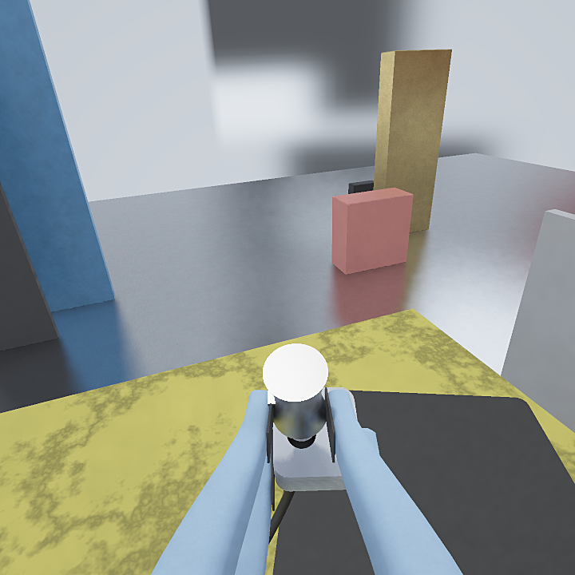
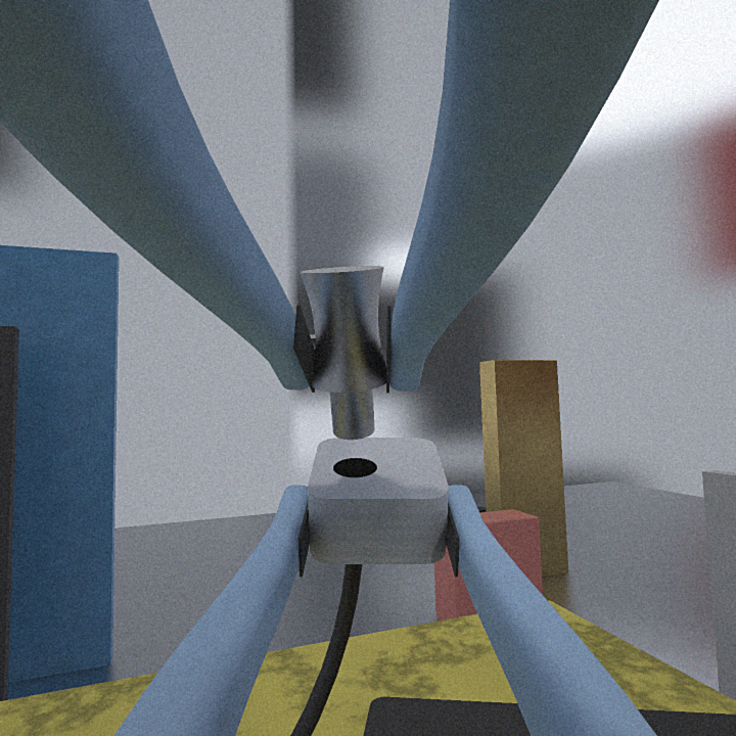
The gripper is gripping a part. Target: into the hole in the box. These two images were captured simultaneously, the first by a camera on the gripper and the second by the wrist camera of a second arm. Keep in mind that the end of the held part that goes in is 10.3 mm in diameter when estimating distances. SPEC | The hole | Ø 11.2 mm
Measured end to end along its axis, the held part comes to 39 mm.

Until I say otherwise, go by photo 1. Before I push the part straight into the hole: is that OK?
No. Tilt the part's rear end 3 degrees to the right, pivoting on its tip. Shift the part 1.9 mm away from the viewer. Then push it straight in.
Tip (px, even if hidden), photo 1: (301, 427)
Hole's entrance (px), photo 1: (301, 433)
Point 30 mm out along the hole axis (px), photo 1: (302, 396)
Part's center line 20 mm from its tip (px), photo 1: (298, 401)
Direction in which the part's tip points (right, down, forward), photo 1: [0.07, 0.68, 0.73]
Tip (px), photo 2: (354, 431)
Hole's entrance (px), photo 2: (355, 467)
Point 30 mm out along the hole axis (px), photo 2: (354, 351)
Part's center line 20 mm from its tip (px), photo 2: (348, 352)
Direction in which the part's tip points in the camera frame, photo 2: [0.06, 0.97, 0.25]
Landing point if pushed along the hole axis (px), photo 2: (354, 470)
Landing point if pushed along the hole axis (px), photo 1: (301, 438)
